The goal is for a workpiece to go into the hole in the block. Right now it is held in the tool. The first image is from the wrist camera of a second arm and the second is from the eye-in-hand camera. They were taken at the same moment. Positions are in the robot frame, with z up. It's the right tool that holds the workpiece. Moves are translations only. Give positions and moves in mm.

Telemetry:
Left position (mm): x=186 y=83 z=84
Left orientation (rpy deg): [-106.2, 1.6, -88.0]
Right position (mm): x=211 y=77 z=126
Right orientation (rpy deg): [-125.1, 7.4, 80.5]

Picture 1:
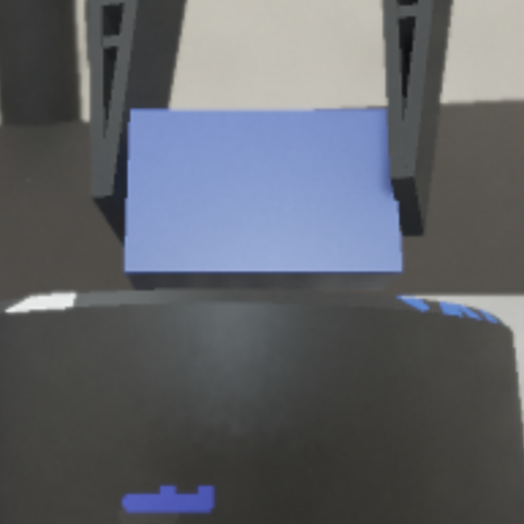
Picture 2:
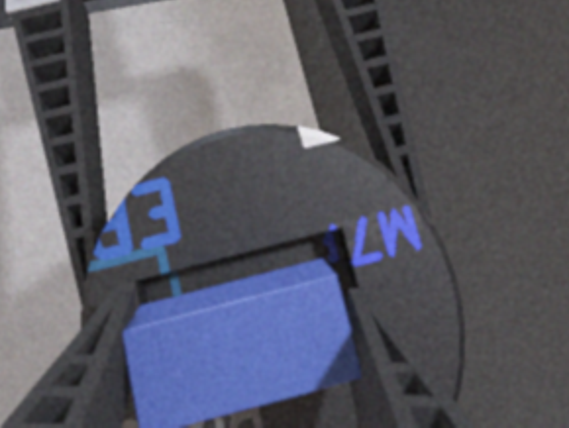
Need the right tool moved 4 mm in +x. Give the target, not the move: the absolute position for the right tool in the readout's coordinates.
x=215 y=77 z=126
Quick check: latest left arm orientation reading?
[-106.2, 1.6, -88.0]
